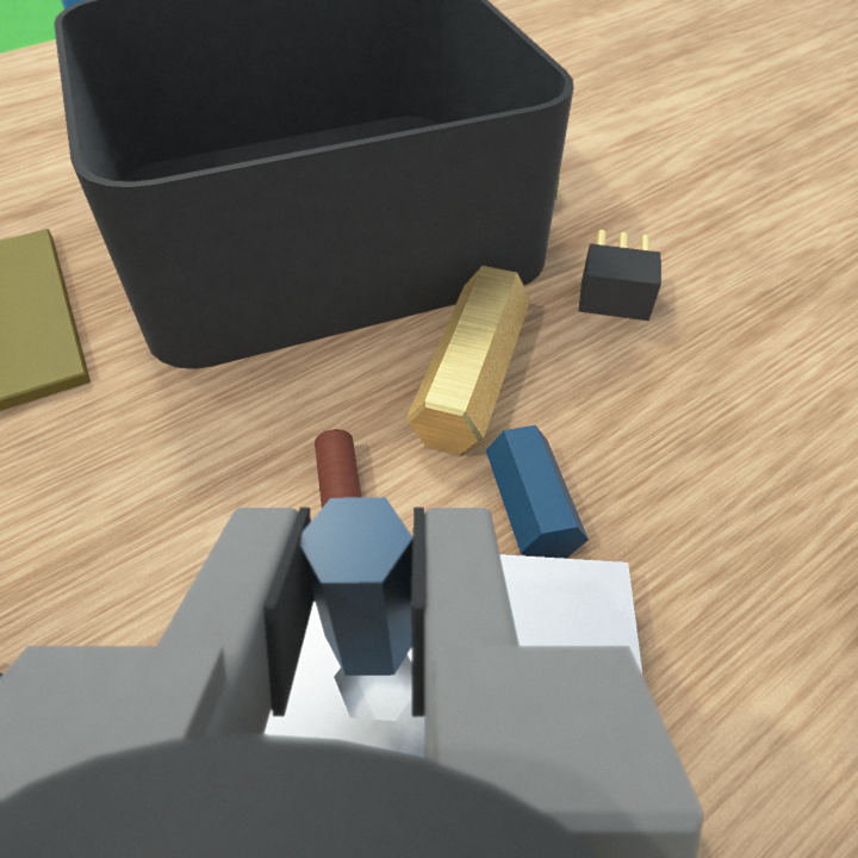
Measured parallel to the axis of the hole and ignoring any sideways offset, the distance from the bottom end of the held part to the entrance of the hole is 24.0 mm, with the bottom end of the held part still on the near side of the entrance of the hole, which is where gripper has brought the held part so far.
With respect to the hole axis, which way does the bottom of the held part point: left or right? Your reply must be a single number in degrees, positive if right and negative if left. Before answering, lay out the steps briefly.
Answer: Bottom at (371, 635)
30 mm back along its center line: (357, 552)
If it were straight, that would be at (361, 562)
The difference has a component of 3.0 px left
At about 6.06 px/mm, that's 3.0 / 6.06 = 0.5 mm
Its top leans asin(0.5 / 30) = 1° that way, so its bottom points right
Final answer: 1

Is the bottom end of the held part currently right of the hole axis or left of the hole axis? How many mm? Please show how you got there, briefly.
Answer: Bottom at (371, 635), hole at (377, 679)
Gap along the axis ≈ 24.0 mm
Pushed straight in, it lands at (377, 678)
Its miss has a component of 0.3 px right
Scale that way ≈ 4.49 px/mm
Offset = 0.3 / 4.49 = 0.1 mm
Final answer: 0.1 mm right

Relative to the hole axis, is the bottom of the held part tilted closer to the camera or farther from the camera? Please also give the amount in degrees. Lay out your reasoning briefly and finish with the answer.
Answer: If it were straight, the held part would be seen about 23° from end-on
It's seen about 27° from end-on
Its top leans 27 - 23 = 4° farther from the camera, so its bottom points closer to the camera
Final answer: 4° closer

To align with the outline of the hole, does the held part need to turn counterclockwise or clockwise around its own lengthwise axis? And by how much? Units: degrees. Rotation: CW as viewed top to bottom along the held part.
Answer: 4° clockwise
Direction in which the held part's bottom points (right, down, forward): [0.03, 0.68, 0.73]
